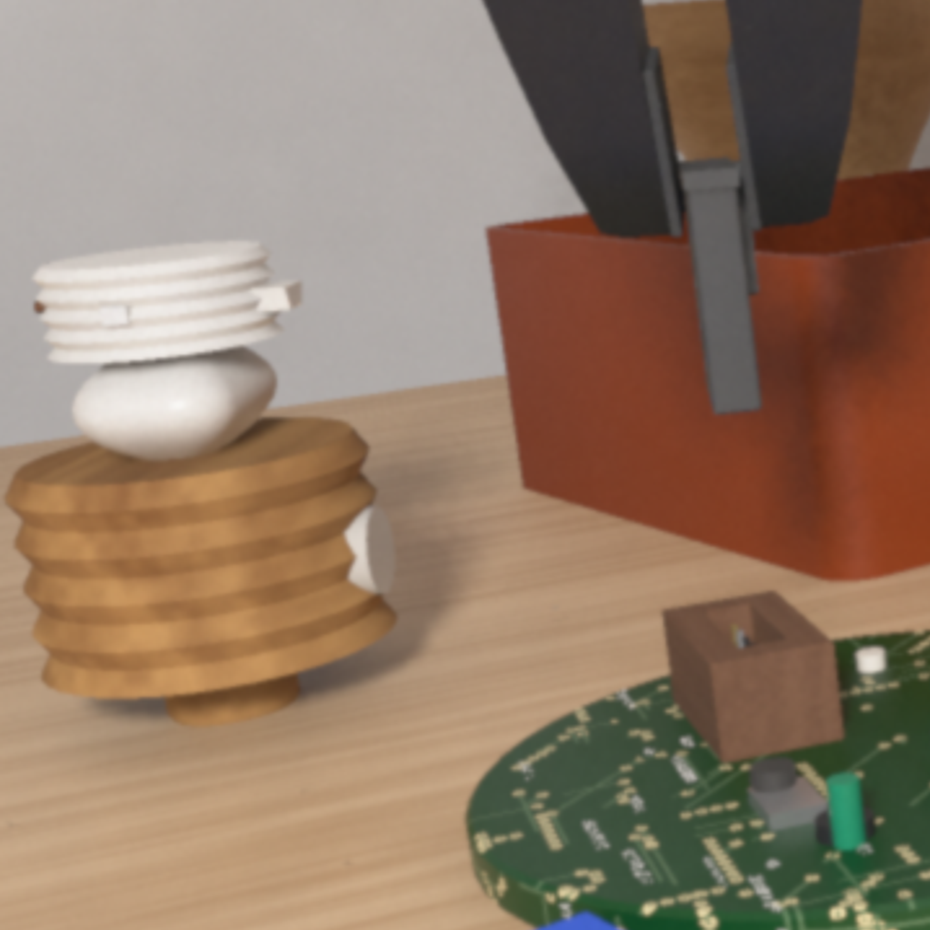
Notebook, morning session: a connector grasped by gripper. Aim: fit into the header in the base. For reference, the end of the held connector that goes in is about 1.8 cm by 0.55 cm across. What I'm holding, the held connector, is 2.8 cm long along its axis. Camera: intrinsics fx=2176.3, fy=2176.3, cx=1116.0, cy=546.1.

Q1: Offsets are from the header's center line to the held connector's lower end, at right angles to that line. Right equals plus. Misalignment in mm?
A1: 2.0 mm
